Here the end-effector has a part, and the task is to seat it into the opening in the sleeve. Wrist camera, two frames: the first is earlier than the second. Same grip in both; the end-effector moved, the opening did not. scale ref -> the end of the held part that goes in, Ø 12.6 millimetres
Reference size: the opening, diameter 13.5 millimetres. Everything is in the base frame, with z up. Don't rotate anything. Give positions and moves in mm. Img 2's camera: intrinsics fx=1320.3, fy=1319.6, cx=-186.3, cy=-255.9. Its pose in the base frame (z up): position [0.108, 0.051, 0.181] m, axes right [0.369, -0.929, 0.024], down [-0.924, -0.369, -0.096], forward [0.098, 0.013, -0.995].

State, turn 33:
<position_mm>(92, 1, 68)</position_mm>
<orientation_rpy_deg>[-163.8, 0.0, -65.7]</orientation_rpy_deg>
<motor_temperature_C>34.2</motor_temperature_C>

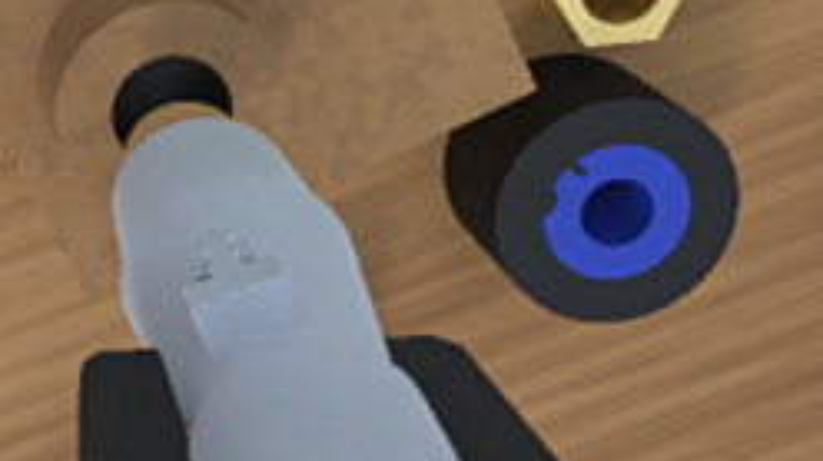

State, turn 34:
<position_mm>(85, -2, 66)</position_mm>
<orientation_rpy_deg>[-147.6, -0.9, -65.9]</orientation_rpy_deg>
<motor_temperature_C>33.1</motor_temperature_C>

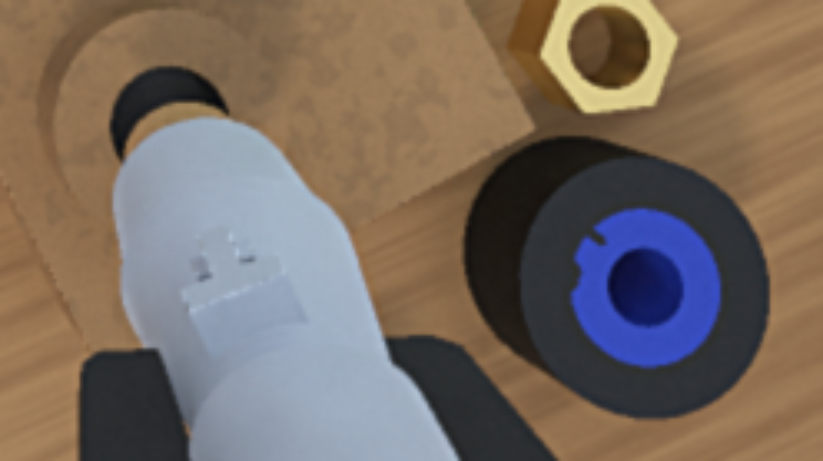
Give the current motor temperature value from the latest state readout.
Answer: 33.1 C
